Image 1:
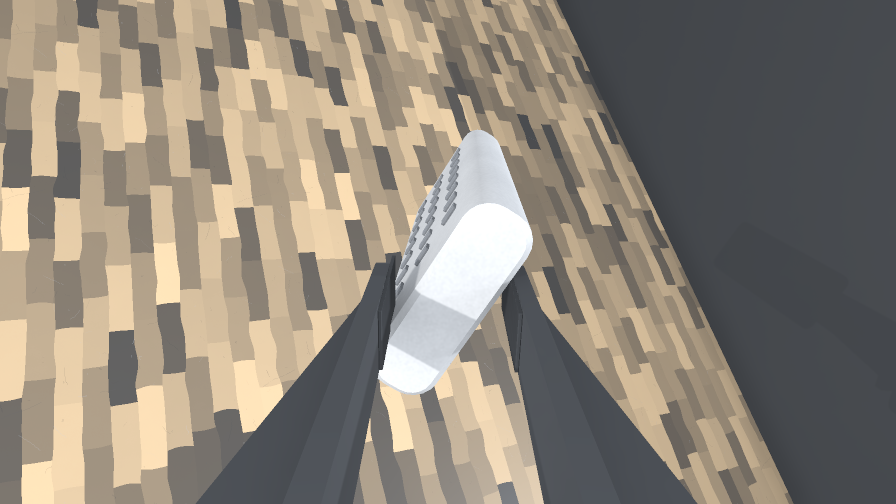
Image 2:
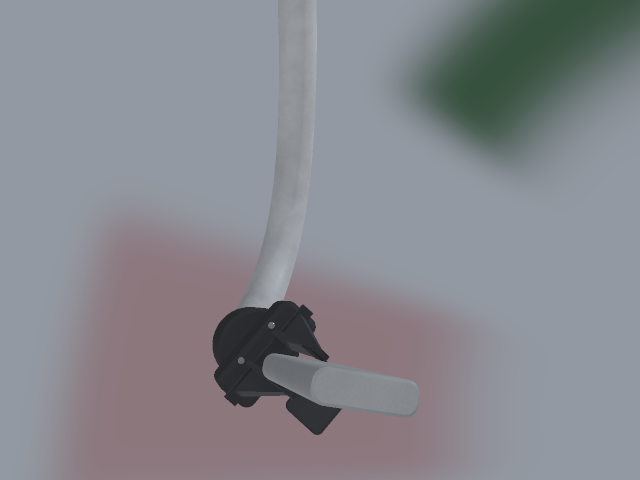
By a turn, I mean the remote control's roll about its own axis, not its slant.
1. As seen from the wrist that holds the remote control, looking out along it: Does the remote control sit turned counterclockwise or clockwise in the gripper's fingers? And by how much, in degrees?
Clockwise, 31°

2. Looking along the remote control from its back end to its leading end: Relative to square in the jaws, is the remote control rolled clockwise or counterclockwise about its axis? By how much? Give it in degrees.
Clockwise, 31°
